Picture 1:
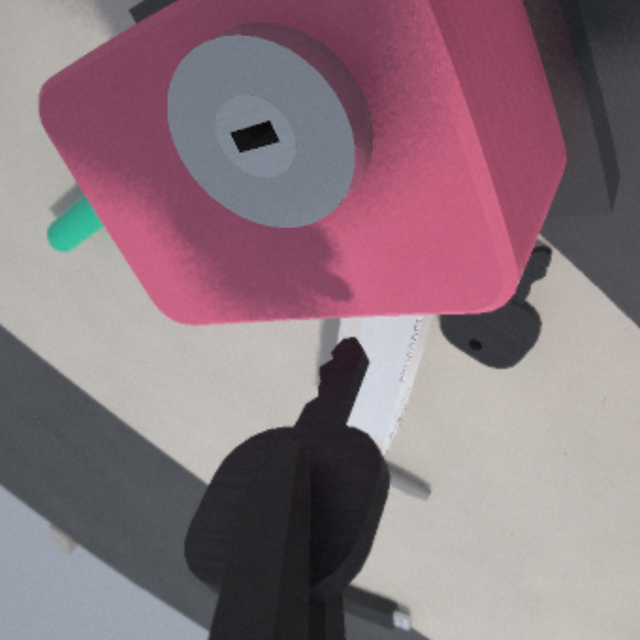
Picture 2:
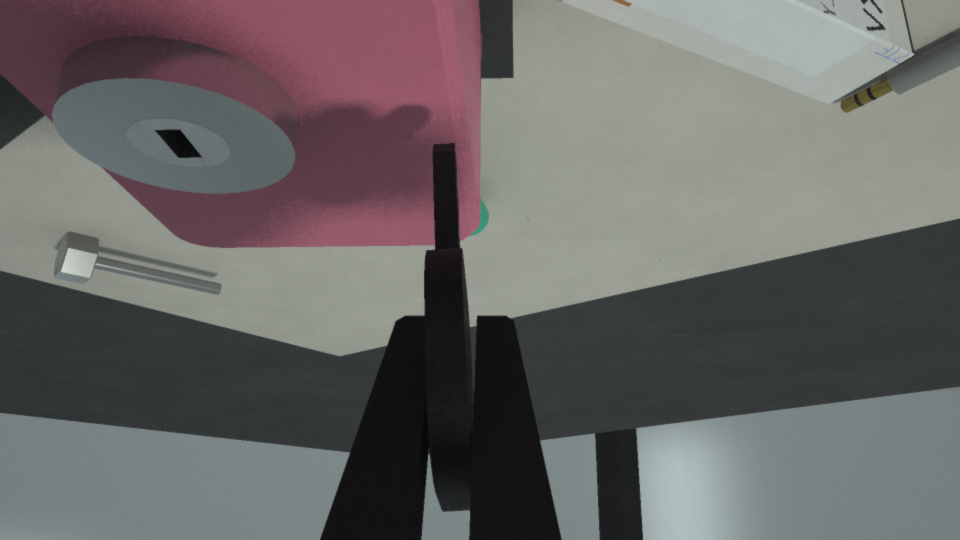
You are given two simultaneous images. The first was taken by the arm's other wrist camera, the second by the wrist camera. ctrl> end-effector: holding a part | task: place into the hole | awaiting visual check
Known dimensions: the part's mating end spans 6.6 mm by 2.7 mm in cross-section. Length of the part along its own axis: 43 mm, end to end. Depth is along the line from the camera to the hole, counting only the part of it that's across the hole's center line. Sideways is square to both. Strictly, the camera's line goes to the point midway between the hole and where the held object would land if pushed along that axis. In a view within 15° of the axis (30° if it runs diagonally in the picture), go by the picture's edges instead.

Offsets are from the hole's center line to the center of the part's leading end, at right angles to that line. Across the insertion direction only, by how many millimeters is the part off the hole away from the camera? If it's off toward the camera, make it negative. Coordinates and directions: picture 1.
+17.3 mm
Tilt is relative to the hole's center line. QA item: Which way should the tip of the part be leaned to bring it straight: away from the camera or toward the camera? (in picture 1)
The tip should be leaned 4.8° toward the camera.
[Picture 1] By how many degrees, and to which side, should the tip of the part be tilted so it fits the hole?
7.4° to the right
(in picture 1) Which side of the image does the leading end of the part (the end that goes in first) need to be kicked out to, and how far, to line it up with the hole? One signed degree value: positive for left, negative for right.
-7.4°
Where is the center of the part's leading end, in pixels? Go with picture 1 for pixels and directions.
(352,343)
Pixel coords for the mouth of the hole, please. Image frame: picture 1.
(254,136)
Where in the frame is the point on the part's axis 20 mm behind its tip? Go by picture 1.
(311,444)
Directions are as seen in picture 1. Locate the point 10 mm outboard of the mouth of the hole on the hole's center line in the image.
(212,171)
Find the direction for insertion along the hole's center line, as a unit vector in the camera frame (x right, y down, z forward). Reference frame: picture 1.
[0.45, -0.71, 0.54]
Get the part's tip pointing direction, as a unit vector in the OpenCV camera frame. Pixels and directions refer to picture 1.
[0.31, -0.76, 0.57]
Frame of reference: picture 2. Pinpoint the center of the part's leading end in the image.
(444,148)
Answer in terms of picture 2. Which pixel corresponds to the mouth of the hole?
(179,143)
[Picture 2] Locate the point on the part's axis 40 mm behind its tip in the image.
(456,468)
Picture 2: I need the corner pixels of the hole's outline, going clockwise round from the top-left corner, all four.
(154,129), (180,129), (202,157), (178,157)
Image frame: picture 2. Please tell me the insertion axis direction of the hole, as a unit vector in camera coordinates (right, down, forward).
[0.01, -0.94, 0.35]
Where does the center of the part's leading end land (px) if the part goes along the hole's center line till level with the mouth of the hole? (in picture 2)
(445,133)
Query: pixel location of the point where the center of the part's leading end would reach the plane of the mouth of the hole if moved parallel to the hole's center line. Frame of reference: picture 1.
(358,334)
